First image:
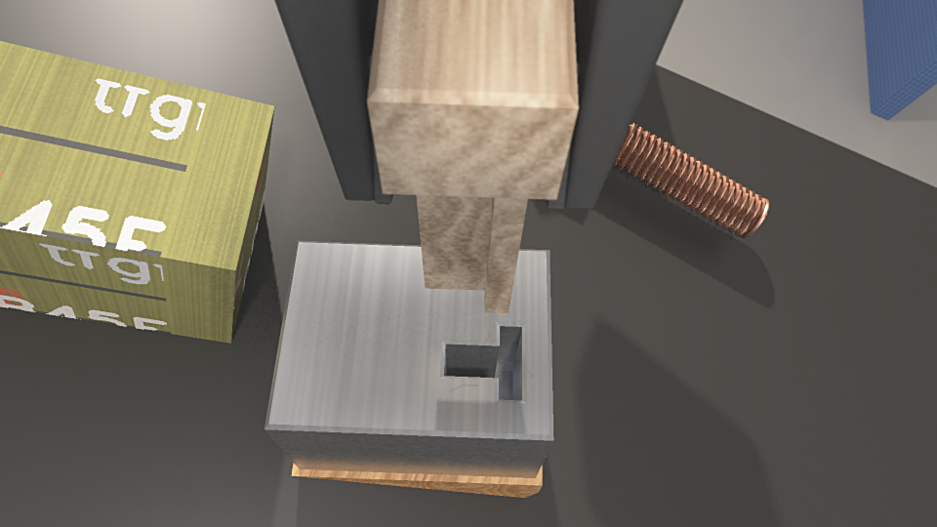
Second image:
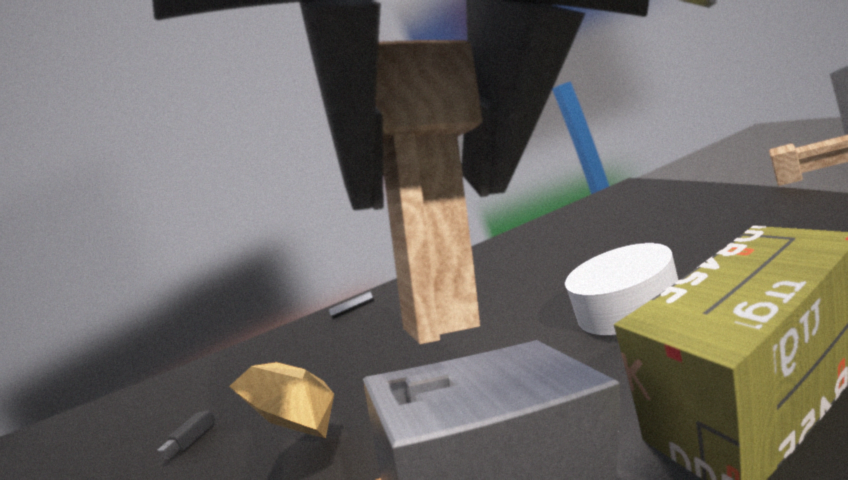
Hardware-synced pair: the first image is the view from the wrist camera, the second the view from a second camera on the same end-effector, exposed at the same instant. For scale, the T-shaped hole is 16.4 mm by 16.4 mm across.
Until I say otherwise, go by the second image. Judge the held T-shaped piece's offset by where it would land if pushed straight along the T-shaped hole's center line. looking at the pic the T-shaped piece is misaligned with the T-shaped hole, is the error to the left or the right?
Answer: to the right

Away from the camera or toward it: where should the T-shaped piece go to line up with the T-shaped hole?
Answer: Away from it

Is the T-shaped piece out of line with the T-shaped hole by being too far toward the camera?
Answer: Yes
